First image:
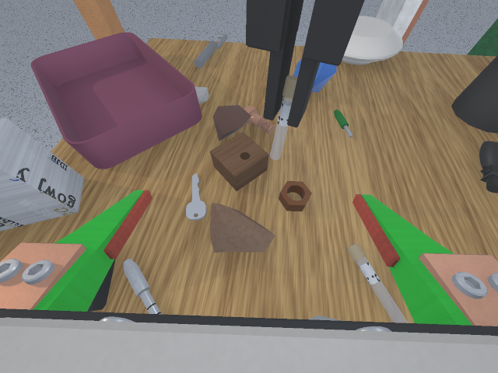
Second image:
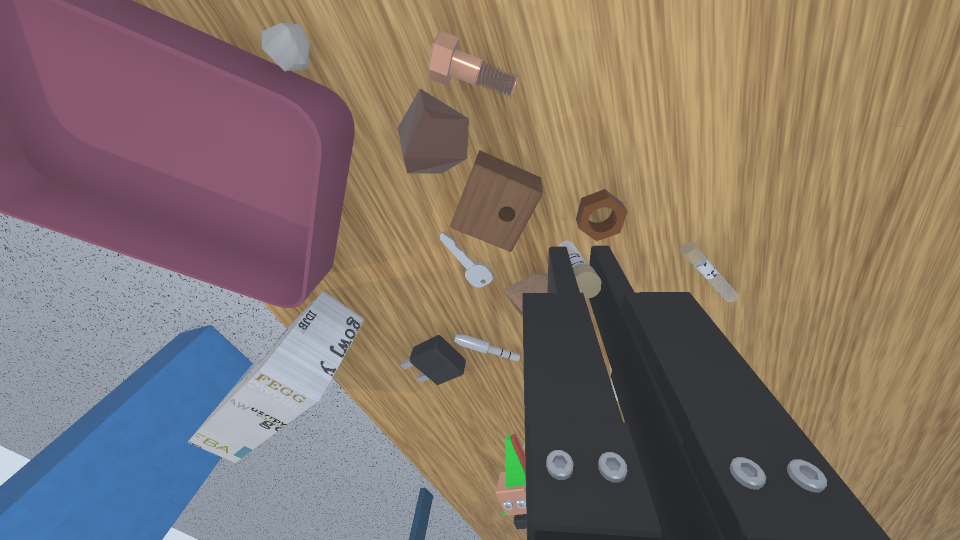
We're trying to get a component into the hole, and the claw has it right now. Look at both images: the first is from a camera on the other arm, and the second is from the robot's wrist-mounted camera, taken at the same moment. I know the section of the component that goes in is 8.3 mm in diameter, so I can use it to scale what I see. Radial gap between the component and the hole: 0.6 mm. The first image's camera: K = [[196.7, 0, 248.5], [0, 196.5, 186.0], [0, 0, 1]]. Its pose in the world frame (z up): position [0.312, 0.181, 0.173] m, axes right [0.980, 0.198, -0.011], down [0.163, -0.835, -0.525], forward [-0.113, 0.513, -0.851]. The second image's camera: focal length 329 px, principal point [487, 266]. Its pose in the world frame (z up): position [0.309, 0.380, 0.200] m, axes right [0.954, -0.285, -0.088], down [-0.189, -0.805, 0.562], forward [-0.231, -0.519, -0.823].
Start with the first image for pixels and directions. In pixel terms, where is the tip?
[274, 157]

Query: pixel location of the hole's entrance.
[245, 155]

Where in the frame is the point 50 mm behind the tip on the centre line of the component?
[290, 92]

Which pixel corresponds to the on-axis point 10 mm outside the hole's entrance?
[244, 148]

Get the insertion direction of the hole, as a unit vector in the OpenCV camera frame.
[0.01, 0.52, 0.85]

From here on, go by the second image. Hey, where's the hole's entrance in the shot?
[506, 214]

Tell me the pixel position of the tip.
[566, 248]

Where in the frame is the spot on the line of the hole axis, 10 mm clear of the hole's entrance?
[506, 222]

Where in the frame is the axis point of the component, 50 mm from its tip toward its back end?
[583, 278]

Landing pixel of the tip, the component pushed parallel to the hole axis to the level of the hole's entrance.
[562, 227]

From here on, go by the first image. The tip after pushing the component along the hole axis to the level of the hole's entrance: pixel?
[272, 173]

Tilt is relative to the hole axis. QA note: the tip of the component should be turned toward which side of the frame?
Right

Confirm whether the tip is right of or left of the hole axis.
Right

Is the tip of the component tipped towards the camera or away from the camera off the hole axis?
Towards

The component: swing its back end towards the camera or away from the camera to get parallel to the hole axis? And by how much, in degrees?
Towards, 17°

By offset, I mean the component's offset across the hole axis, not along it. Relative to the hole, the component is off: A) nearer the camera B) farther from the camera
A

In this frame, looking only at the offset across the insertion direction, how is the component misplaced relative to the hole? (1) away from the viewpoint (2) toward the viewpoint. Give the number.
2
